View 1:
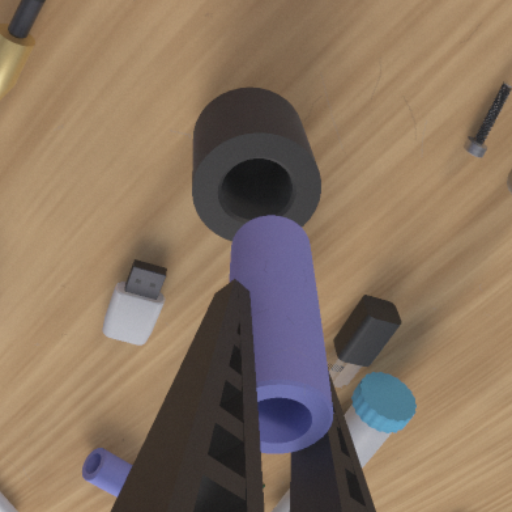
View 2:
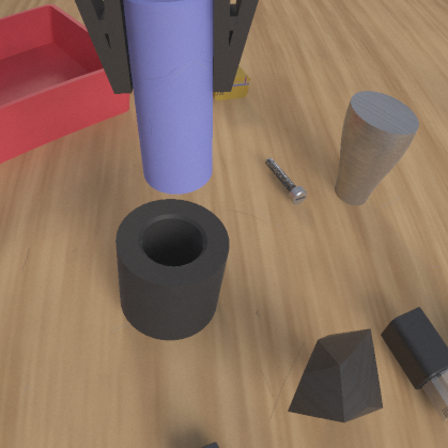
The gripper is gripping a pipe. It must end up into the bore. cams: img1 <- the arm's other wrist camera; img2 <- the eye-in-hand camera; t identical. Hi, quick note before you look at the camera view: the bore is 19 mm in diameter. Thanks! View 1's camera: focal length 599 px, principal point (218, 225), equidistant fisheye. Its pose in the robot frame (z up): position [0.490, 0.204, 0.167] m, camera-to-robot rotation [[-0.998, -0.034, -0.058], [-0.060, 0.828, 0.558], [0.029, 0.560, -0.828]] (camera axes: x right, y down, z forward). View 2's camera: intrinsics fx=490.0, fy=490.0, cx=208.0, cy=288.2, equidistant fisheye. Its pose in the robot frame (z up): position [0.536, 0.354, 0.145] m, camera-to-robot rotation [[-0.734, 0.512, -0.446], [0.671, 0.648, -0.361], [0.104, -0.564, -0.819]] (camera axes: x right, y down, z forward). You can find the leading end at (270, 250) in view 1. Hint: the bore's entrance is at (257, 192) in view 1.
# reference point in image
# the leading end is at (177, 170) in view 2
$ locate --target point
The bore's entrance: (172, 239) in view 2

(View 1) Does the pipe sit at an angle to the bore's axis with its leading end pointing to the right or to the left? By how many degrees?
3.7° right
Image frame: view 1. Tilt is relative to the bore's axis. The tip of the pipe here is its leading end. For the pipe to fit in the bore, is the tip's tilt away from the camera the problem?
Yes
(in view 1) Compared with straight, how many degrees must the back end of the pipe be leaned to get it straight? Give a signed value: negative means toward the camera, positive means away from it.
+4.7°
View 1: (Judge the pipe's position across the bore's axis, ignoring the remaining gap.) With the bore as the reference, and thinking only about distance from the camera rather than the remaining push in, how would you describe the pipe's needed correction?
Further from the camera
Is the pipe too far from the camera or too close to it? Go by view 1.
Too close to the camera, by 1 mm.
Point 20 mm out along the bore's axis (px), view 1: (264, 235)
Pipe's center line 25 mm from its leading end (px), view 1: (273, 320)
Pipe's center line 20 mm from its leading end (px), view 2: (174, 107)
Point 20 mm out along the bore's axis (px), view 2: (176, 192)
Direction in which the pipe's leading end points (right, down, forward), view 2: [0.00, 0.56, 0.83]
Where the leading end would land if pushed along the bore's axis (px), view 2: (172, 236)
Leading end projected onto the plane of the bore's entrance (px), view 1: (260, 189)
